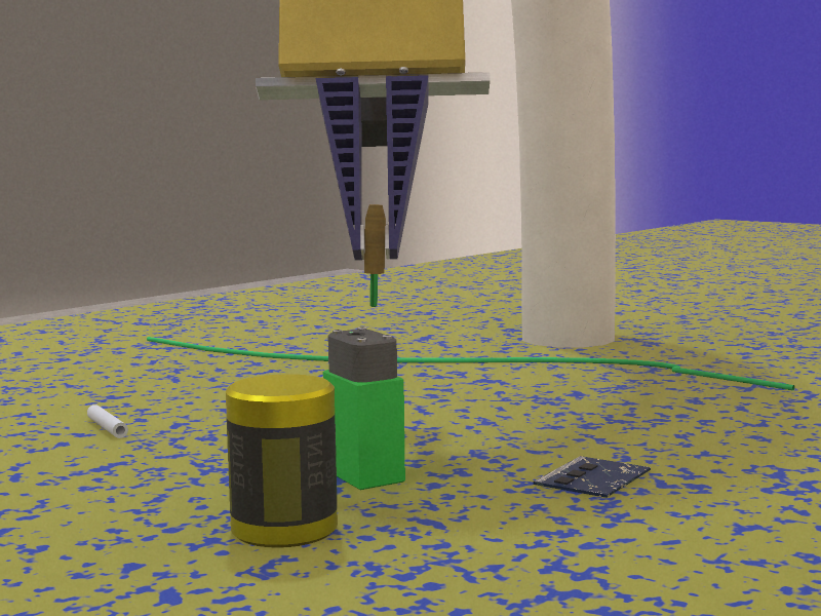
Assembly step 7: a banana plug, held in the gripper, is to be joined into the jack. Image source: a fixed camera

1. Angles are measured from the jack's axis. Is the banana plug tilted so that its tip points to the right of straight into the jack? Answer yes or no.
no
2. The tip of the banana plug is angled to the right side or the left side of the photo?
It is angled to the left side.
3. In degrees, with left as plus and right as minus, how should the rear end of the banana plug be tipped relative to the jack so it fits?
+2°
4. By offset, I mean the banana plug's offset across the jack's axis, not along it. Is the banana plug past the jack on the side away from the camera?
Yes
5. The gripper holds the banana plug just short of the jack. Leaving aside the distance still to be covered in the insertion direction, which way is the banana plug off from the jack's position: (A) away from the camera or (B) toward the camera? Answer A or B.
A
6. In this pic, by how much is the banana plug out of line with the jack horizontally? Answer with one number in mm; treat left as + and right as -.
-9 mm
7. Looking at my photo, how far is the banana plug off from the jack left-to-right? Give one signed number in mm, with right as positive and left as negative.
+9 mm
